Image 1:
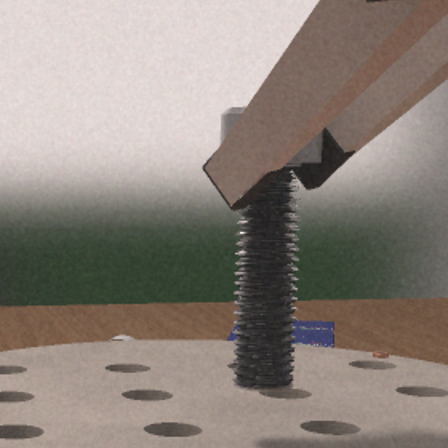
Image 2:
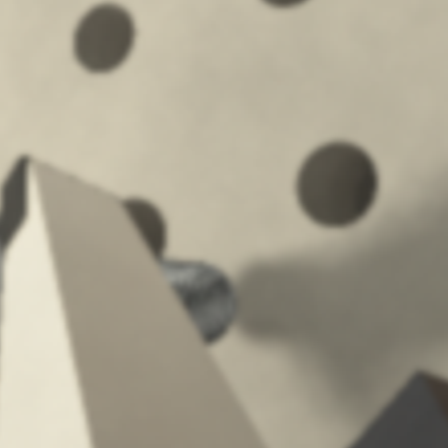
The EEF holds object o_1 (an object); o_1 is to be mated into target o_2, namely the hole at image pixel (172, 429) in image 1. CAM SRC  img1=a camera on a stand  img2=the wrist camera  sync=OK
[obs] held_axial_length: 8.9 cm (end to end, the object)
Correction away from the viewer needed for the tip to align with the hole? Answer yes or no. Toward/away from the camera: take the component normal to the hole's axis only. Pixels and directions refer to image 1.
Yes
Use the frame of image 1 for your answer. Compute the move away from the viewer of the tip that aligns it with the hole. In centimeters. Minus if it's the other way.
+1.53
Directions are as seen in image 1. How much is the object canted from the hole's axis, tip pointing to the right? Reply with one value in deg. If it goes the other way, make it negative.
0
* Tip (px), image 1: x=262, y=386
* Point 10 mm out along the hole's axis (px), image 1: x=173, y=401
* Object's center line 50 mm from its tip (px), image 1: x=267, y=231
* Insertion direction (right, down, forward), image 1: [0.01, 0.99, 0.17]
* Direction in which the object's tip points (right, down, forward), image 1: [0.01, 0.99, 0.17]
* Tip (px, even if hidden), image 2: x=198, y=304
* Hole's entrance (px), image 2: x=132, y=236
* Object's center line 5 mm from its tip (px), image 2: x=188, y=305
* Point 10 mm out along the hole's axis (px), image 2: x=112, y=234
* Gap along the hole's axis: 1.98 cm
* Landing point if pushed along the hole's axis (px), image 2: x=234, y=302
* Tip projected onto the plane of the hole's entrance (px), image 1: x=260, y=444
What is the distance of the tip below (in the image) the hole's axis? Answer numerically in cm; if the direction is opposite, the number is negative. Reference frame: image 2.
+1.55
